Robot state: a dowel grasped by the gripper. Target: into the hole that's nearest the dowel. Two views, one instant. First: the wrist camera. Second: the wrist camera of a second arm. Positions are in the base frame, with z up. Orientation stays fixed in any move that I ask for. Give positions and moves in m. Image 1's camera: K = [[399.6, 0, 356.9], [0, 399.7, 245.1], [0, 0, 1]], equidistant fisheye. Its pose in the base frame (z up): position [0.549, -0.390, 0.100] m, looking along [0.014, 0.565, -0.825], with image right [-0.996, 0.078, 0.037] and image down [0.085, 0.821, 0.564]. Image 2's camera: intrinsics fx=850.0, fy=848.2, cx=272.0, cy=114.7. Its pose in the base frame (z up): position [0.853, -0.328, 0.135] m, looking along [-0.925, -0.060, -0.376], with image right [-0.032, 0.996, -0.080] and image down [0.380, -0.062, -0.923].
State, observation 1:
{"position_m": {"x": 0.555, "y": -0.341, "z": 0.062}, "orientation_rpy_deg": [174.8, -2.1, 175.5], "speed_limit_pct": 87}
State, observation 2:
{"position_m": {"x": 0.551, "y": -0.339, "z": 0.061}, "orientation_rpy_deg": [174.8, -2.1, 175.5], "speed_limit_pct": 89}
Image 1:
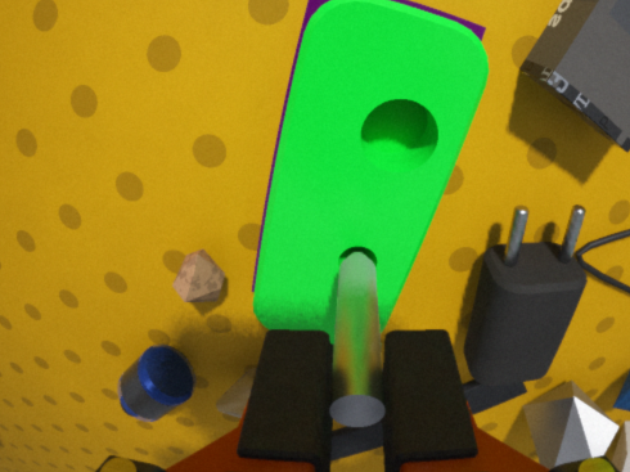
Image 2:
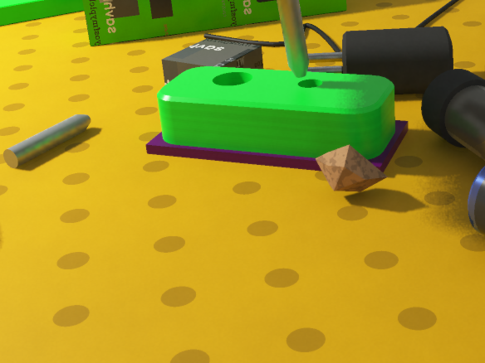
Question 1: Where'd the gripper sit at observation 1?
{"x": 0.555, "y": -0.341, "z": 0.062}
